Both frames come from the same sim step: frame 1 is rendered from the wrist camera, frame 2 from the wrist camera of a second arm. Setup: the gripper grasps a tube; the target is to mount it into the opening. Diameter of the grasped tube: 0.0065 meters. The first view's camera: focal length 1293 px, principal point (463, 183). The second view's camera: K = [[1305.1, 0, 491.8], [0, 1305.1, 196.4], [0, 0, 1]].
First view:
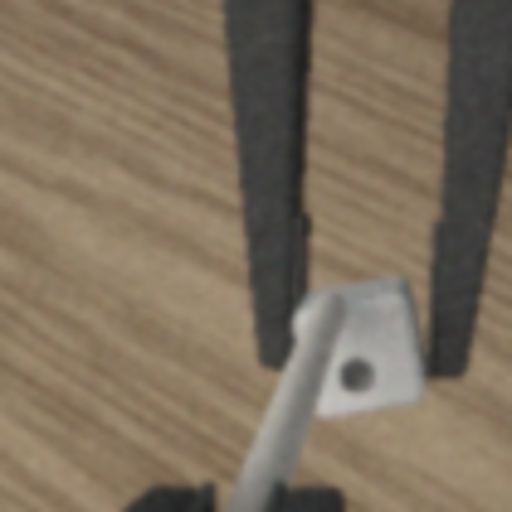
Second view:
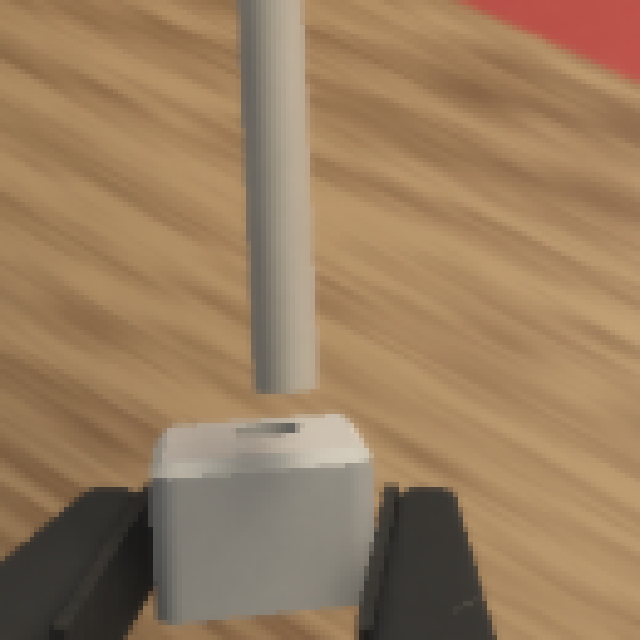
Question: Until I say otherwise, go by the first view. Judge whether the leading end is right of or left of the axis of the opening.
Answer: Left

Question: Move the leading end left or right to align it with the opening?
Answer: Right

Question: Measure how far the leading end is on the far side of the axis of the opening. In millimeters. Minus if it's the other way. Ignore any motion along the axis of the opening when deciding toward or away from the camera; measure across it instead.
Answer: -14

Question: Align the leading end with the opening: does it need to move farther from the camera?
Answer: Yes

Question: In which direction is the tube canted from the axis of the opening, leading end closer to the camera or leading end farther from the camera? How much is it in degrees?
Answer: 0°
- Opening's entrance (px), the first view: (357, 376)
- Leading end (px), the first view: (330, 309)
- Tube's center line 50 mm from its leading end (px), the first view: (296, 399)
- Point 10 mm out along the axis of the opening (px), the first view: (352, 393)
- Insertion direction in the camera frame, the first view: [0.00, -0.18, 0.98]
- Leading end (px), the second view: (286, 388)
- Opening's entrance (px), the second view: (268, 429)
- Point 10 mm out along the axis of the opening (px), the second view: (264, 341)
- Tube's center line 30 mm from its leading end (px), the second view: (273, 88)
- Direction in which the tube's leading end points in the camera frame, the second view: [0.04, 1.00, 0.02]
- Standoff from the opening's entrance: 7 mm
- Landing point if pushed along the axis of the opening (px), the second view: (289, 458)
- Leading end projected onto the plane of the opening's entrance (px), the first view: (334, 299)

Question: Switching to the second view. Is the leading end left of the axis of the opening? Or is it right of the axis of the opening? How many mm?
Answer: Right, 2 mm

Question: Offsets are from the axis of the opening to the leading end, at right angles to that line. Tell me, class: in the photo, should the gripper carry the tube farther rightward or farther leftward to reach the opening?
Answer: It should carry it farther leftward.
